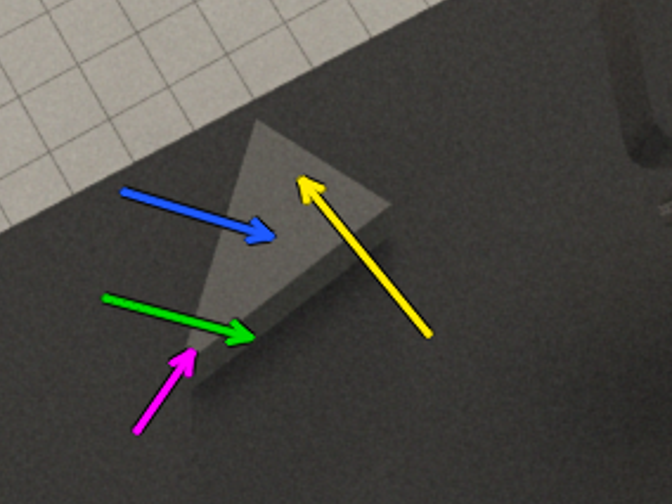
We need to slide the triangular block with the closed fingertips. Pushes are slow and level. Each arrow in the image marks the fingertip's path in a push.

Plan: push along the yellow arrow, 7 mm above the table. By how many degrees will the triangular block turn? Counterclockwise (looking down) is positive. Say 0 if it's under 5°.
48
